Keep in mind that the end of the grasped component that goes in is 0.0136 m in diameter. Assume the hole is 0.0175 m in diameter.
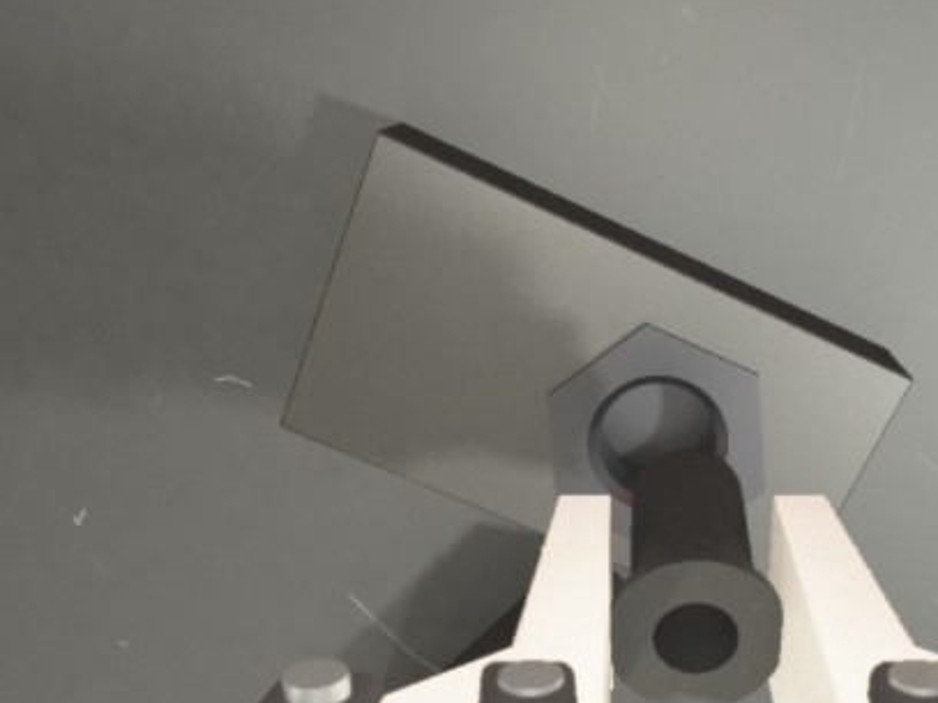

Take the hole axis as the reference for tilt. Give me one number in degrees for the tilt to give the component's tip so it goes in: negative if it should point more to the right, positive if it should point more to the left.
+2°
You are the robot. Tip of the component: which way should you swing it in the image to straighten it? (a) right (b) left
b
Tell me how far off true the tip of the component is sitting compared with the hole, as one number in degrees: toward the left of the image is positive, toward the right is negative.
-2°
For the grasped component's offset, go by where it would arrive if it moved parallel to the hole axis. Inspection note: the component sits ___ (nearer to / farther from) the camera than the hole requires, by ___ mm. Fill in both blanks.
Nearer to, 2.5 mm
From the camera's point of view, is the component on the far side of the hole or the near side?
The near side
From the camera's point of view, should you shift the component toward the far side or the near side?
The far side
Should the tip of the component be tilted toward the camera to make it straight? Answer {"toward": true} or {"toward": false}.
{"toward": false}
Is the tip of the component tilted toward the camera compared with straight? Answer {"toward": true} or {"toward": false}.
{"toward": true}
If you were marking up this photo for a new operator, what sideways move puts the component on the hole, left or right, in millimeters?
Left, 3.1 mm
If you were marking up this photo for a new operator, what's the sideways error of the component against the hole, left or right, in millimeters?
Right, 3.1 mm
